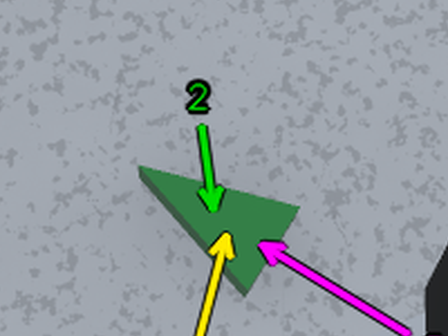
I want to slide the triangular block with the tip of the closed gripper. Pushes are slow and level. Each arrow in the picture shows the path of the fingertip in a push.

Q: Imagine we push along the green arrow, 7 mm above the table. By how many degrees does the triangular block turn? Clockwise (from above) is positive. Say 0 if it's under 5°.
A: -37
